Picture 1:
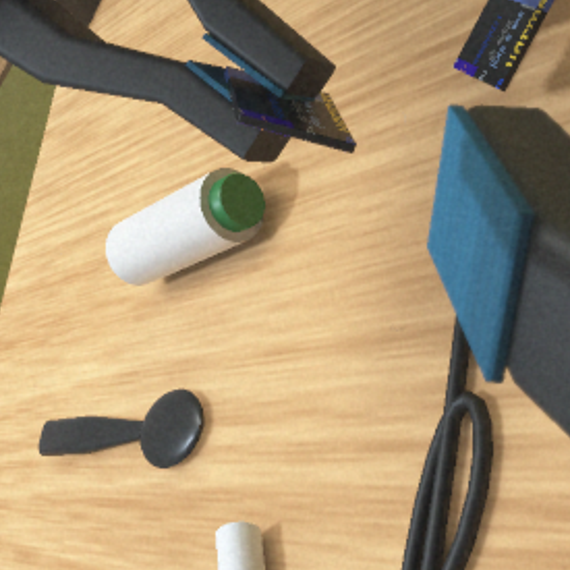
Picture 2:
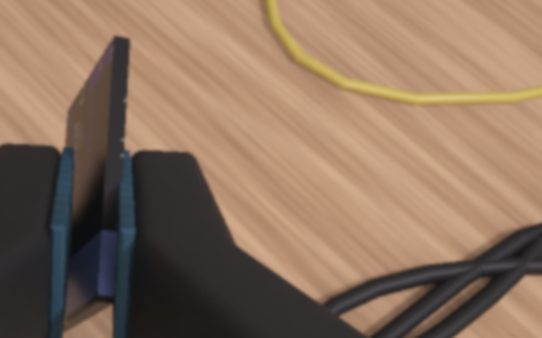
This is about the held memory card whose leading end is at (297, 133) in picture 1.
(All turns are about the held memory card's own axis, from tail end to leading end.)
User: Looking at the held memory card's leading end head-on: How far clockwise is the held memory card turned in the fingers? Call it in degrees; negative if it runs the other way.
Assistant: -14
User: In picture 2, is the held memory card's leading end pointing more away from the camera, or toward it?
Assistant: Away
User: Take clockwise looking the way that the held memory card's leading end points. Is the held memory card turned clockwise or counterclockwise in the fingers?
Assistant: Clockwise
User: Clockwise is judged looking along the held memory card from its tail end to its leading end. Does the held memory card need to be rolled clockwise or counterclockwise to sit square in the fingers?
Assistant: Counterclockwise
